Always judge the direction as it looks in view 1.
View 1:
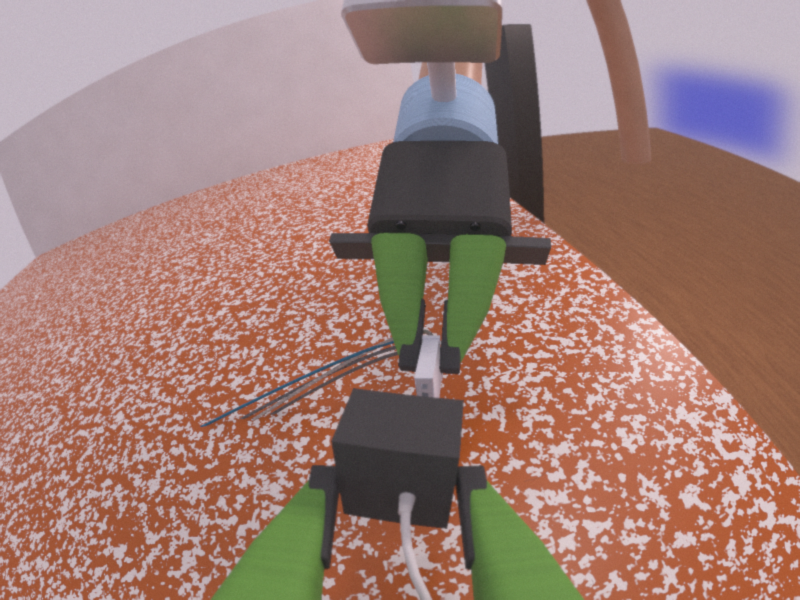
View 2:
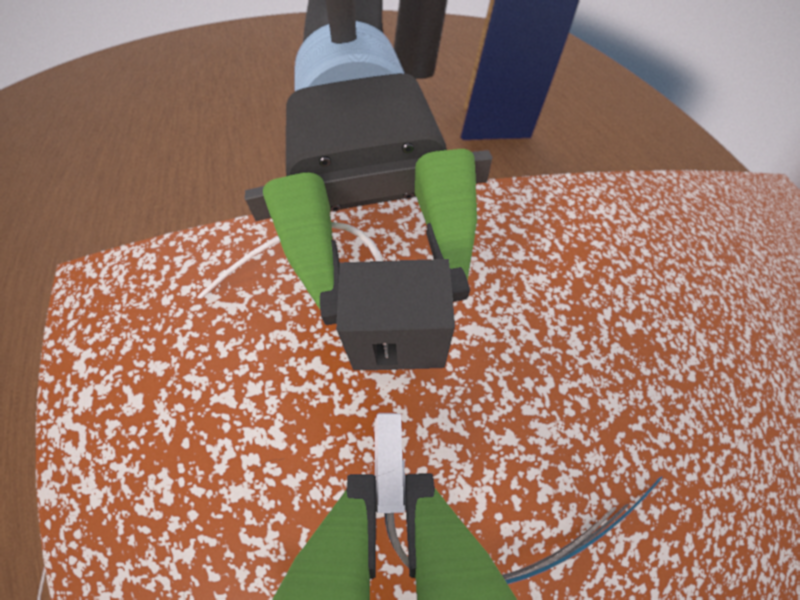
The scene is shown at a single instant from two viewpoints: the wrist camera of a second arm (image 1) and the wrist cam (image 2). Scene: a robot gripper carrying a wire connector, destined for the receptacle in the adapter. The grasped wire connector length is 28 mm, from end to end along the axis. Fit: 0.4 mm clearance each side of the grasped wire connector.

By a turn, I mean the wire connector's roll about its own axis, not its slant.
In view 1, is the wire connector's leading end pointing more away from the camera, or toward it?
toward

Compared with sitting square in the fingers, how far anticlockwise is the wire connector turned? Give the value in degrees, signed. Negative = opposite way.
4
